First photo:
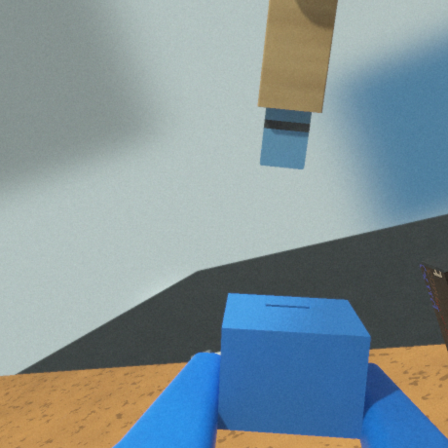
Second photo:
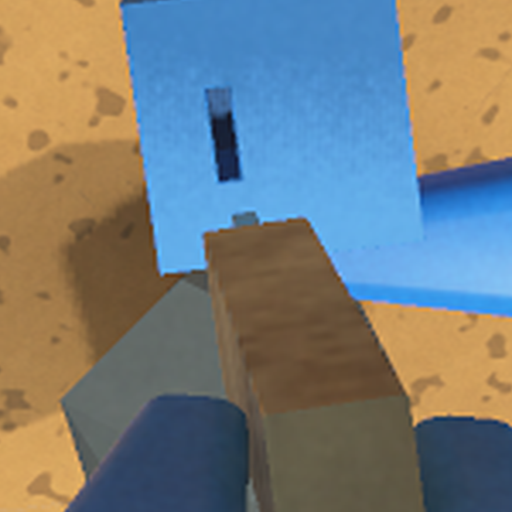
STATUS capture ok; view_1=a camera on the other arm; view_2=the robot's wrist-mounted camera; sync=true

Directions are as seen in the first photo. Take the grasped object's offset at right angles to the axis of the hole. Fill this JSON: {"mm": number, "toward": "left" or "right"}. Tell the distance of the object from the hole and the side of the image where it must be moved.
{"mm": 2.5, "toward": "right"}
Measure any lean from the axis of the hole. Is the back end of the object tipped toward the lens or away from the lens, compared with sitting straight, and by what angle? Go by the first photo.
Toward the lens, 4°
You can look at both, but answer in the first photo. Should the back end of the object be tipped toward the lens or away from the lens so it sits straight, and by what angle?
Away from the lens, 4°
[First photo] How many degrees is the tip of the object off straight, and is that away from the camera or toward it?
4°, away from the camera
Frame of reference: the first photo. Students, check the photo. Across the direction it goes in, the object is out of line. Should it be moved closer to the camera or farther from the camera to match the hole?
Farther
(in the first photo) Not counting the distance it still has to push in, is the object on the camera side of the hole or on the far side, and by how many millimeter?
On the camera side, 1.0 mm.
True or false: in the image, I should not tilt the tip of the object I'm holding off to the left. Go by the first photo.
True
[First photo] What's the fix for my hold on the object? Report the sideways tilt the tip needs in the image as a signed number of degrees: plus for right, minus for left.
4°
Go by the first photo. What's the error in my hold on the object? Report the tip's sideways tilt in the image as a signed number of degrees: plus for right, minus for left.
-4°
